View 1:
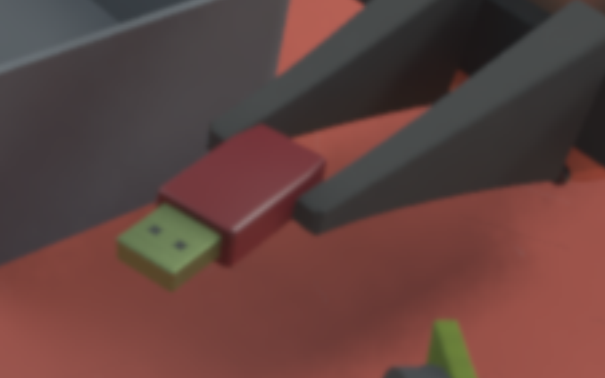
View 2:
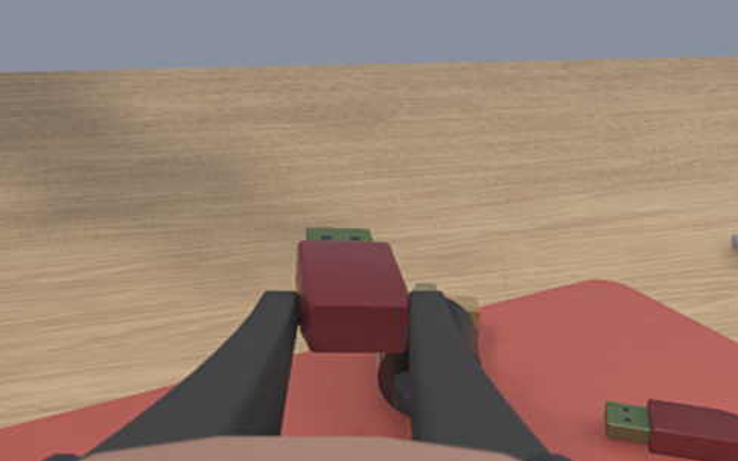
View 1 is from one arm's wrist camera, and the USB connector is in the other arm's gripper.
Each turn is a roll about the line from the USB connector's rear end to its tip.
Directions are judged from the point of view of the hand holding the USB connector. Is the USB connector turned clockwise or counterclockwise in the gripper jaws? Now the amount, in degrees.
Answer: 5 degrees clockwise
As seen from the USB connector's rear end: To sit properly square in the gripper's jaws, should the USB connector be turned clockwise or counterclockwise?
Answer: counterclockwise
